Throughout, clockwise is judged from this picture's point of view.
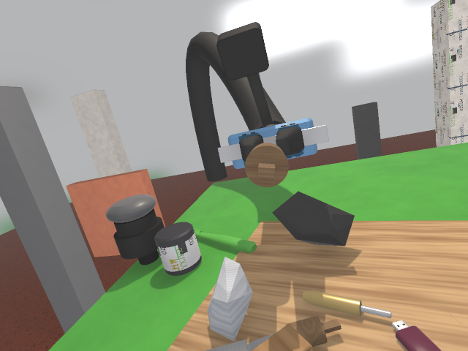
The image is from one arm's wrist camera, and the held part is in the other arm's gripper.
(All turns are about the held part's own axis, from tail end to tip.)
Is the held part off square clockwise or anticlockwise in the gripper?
Clockwise

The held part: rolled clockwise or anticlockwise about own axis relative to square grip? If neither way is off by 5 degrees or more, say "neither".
Clockwise
